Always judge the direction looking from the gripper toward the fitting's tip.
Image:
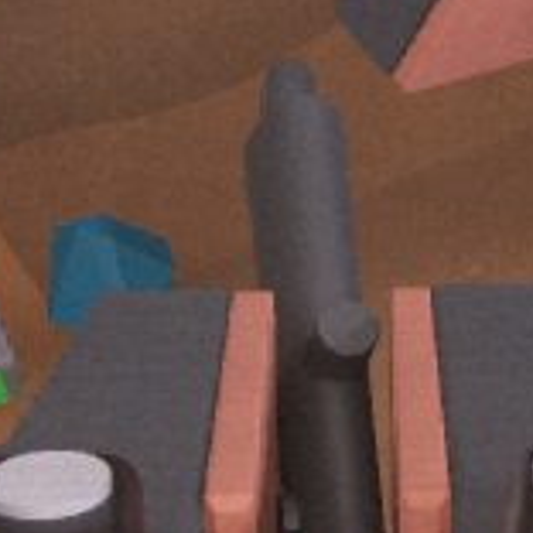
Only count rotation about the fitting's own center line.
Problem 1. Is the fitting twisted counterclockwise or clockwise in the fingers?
Clockwise
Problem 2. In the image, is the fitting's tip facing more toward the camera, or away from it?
Away
